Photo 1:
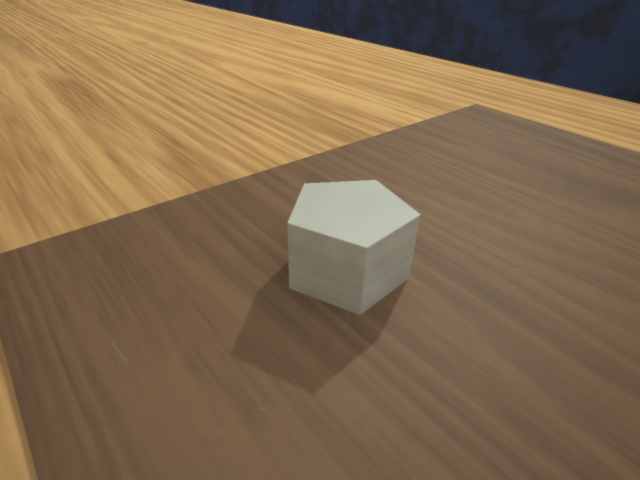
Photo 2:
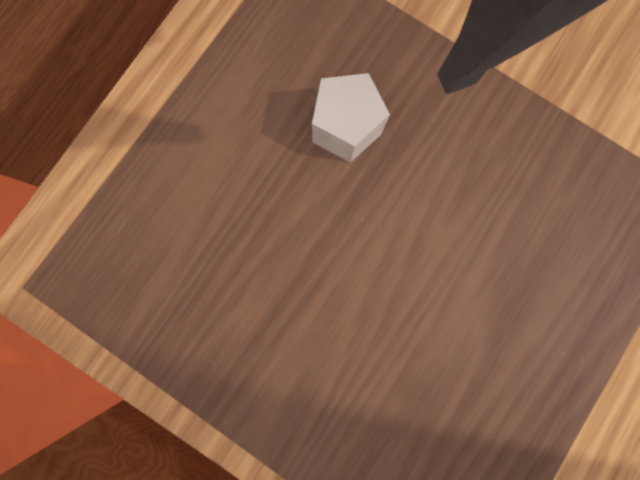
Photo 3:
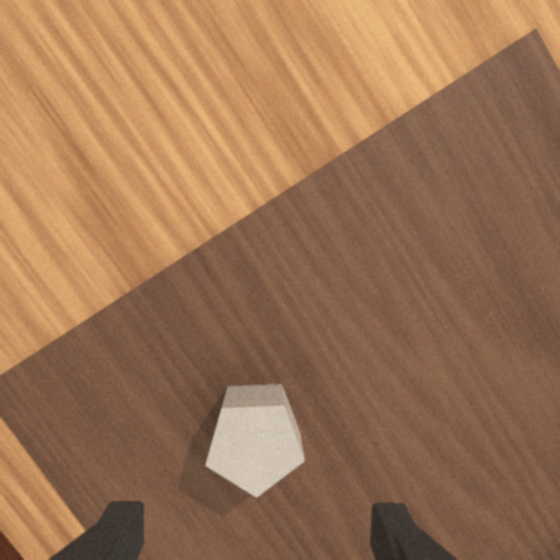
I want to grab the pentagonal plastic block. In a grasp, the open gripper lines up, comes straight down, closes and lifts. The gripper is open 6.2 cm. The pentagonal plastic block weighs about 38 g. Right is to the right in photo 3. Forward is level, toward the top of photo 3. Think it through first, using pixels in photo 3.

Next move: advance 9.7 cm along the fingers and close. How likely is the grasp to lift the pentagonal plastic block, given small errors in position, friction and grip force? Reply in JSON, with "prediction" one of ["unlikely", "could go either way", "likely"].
Open fingertips: [201, 393] and [323, 395]
Their height above the table: 1.2 cm
Way in: clear.
The fingers overlap it by 1.7 cm from their tips.
Width at the pads: 3.2 cm
Once gripped, the pads press on it about 20° from head-on.
Weight: about 38 g
Center of mass: [255, 433], 1.9 cm horizontally from the middle of where it's gripped
The pads can hold that.
Answer: {"prediction": "likely"}
